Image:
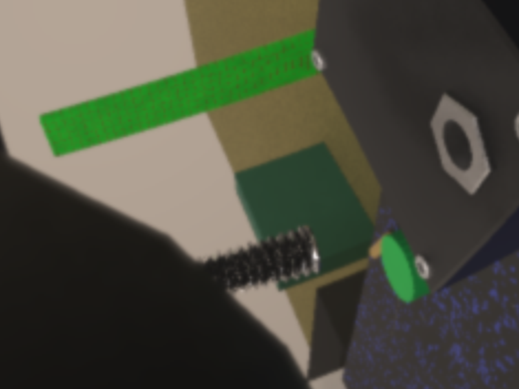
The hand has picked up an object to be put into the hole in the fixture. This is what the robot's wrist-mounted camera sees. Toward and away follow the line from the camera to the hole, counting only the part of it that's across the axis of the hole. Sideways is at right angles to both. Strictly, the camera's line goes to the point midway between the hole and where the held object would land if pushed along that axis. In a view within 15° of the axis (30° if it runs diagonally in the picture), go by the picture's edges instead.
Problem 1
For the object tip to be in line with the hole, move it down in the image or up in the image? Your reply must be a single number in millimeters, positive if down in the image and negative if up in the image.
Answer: -6.1
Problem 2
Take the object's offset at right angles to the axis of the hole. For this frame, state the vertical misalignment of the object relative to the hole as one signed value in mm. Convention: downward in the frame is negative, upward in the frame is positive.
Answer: -6.1 mm
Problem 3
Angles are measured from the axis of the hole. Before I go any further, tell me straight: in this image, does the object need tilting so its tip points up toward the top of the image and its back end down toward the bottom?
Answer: Yes
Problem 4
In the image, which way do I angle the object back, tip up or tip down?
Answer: Tip up
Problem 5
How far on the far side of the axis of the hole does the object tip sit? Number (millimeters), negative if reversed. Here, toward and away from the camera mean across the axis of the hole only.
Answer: 6.8
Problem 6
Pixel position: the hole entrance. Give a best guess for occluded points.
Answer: (457, 145)
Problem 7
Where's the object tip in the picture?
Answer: (313, 248)
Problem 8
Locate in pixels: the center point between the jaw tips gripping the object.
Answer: (74, 297)
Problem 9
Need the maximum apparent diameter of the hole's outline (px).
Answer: 54 px
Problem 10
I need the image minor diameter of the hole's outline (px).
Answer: 25 px
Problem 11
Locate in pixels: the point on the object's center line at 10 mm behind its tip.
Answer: (251, 266)
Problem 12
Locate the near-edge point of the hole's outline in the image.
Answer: (468, 138)
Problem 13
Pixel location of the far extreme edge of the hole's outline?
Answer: (446, 151)
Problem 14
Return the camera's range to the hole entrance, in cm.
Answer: 10.3 cm
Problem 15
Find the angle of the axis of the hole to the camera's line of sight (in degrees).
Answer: 62.3°
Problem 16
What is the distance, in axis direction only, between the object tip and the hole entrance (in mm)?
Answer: 25.6 mm
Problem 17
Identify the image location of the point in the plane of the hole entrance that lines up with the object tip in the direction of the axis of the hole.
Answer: (453, 188)
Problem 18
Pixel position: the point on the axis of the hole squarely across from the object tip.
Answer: (310, 206)
